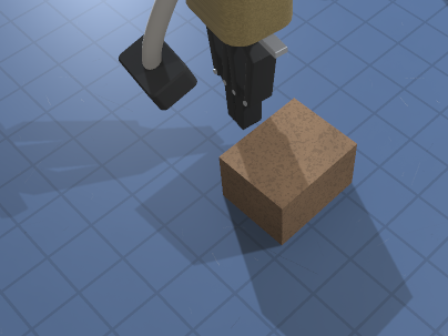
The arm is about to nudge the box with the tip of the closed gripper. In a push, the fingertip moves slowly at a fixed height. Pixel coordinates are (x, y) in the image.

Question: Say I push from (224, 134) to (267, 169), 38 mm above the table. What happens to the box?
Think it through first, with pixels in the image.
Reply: In the image, it goes mostly right.
The center of mass is at (288, 170). Projected to the push's height, it's at (288, 162).
The push's line passes below the center of mass.
Pushing right, below the center of mass, turns it counterclockwise.
Answer: It slides, and turns counterclockwise by about 20° (seen from above).
